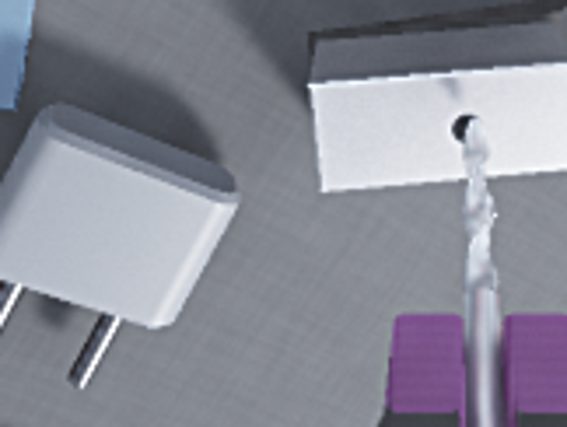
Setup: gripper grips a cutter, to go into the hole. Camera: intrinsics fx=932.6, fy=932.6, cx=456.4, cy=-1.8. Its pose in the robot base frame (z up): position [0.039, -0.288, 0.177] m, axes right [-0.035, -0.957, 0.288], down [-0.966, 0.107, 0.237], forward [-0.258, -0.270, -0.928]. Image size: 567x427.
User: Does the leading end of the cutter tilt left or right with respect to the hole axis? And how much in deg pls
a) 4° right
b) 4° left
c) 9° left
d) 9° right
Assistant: d

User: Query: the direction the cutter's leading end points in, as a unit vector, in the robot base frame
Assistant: [0.34, -0.28, -0.90]

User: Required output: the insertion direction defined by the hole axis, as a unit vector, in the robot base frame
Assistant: [0.01, -0.21, -0.98]

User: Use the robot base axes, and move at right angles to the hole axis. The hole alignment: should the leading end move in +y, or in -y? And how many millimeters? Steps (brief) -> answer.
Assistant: Move right ≈ -1.6 mm, along [0.20, -0.96, 0.20]
Move away from the camera ≈ 1.6 mm, along [-0.98, -0.20, 0.04]
y: -1.6 × -0.96 + 1.6 × -0.2 = 1.2 mm
Answer: +y, 1.2 mm

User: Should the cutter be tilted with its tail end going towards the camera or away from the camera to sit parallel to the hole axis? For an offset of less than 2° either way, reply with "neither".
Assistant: towards

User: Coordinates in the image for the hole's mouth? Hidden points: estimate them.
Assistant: [467, 128]

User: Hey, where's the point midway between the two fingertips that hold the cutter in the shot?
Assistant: [482, 347]

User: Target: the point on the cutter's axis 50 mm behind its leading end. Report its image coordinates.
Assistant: [484, 396]

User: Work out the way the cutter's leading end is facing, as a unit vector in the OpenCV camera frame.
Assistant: [0.00, -0.57, 0.82]

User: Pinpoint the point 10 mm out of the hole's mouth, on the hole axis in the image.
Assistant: [473, 152]

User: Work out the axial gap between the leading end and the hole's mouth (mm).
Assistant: 4.4 mm

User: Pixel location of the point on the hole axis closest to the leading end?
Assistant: [469, 139]

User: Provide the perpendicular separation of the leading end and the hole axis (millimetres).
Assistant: 2.2 mm
